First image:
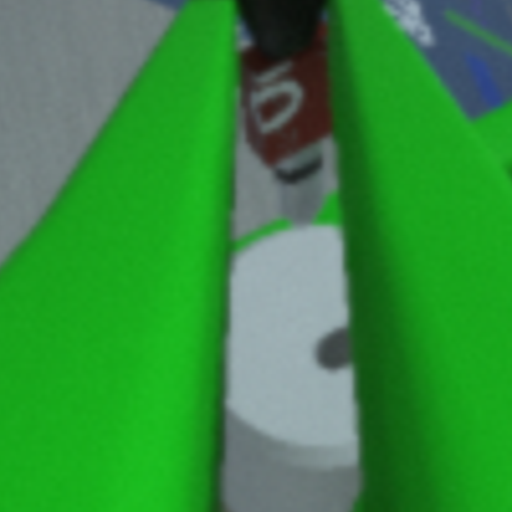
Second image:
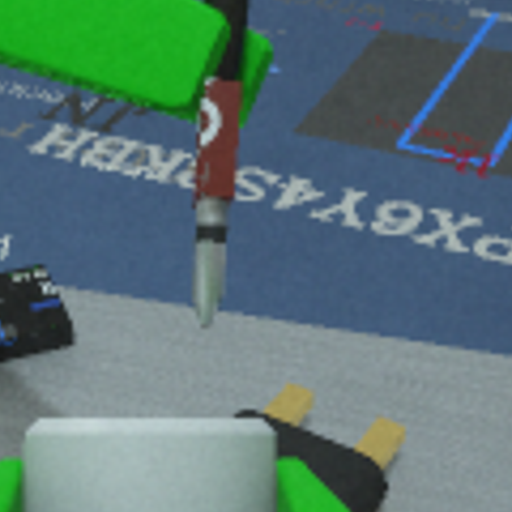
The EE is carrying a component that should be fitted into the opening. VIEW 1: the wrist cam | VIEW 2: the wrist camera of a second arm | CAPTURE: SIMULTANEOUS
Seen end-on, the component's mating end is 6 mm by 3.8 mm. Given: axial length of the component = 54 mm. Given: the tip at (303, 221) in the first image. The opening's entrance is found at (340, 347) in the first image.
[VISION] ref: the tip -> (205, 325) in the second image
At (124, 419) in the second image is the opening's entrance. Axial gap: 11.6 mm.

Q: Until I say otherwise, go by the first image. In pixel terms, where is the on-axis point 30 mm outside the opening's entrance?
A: (335, 195)
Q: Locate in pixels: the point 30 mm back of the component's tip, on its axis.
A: (287, 41)
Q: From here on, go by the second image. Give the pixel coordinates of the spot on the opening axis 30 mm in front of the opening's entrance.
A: (125, 180)
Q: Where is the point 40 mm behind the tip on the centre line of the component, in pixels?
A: (225, 8)
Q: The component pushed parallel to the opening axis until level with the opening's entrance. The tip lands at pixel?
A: (205, 419)
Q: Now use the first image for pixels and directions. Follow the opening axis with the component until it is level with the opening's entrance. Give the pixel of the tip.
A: (306, 277)
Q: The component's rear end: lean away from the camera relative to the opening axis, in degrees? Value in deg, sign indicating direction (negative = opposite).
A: 4
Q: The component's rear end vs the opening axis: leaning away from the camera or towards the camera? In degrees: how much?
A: Away, 4°
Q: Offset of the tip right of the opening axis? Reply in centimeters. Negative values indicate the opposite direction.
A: -0.4
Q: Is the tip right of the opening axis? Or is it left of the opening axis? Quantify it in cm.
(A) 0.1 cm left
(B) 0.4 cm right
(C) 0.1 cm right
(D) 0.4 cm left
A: D
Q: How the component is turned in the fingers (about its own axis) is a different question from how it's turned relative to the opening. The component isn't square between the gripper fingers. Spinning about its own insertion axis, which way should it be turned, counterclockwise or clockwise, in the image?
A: clockwise
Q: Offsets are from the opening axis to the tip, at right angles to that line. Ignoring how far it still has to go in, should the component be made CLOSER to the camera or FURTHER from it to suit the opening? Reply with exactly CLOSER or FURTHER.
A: CLOSER
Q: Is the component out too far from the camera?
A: Yes
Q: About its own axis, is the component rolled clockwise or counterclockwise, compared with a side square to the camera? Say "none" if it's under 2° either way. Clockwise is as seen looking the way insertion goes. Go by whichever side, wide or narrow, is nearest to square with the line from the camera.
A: Counterclockwise
